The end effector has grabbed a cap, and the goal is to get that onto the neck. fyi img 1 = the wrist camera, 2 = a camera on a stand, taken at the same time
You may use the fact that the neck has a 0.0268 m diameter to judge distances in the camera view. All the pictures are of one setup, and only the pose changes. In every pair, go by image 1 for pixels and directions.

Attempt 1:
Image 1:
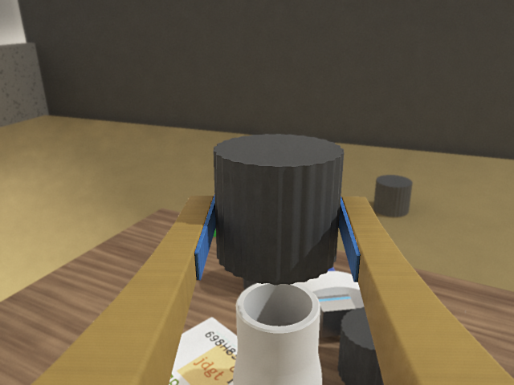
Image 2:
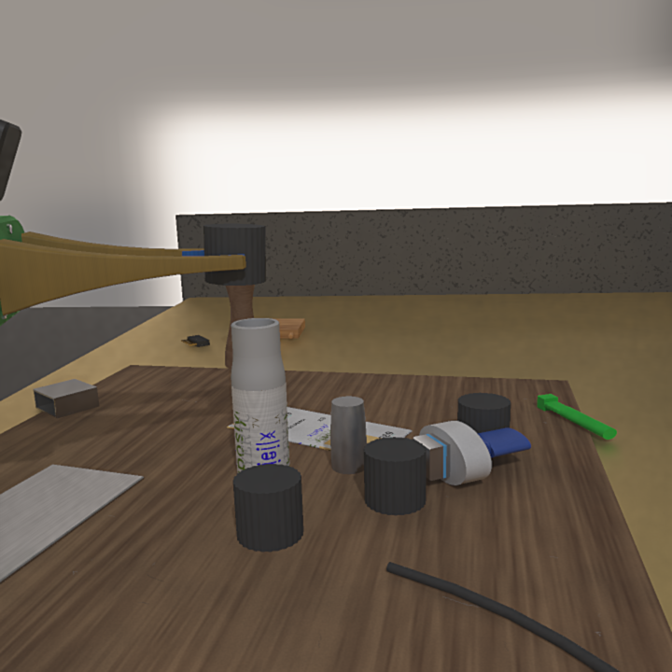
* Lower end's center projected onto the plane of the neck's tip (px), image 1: x=275, y=322
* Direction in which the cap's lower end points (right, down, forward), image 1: [-0.01, 0.94, 0.34]
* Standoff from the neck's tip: 24 mm

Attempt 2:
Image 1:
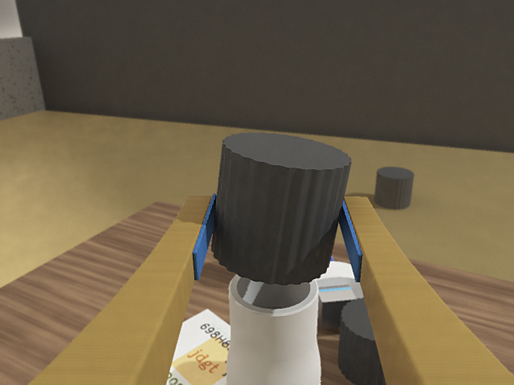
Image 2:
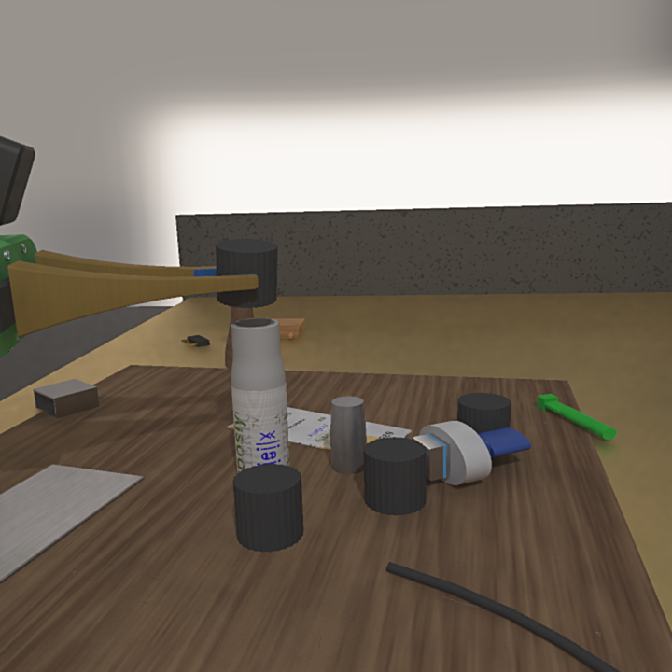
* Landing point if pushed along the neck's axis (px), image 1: x=270, y=293
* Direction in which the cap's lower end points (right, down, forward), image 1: [-0.14, 0.93, 0.34]
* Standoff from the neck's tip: 14 mm

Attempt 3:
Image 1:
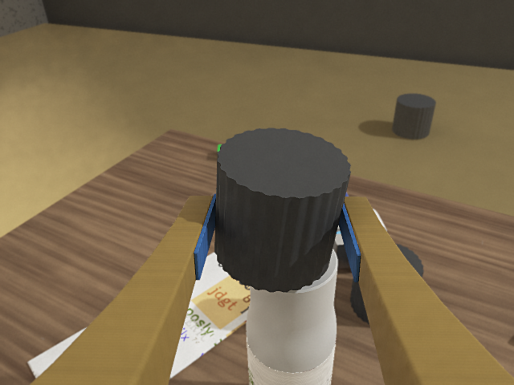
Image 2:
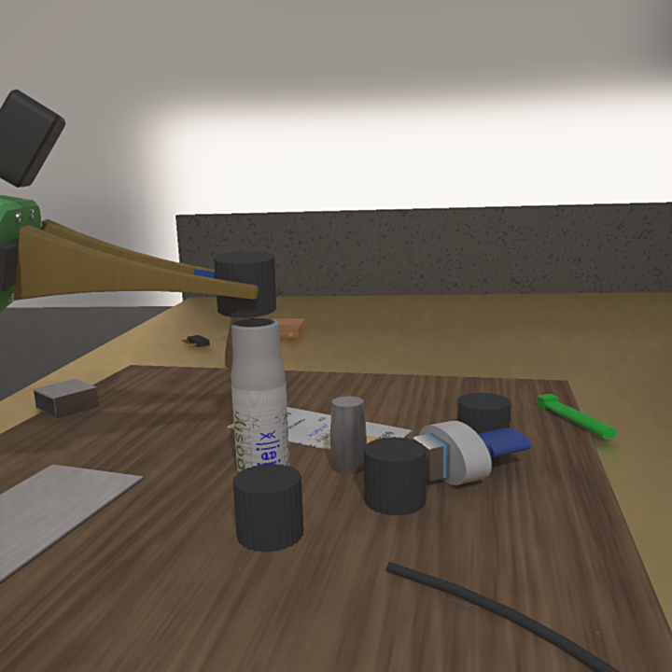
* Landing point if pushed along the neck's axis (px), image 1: x=272, y=265
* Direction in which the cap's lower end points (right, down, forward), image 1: [-0.09, 0.82, 0.57]
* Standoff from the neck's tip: 7 mm
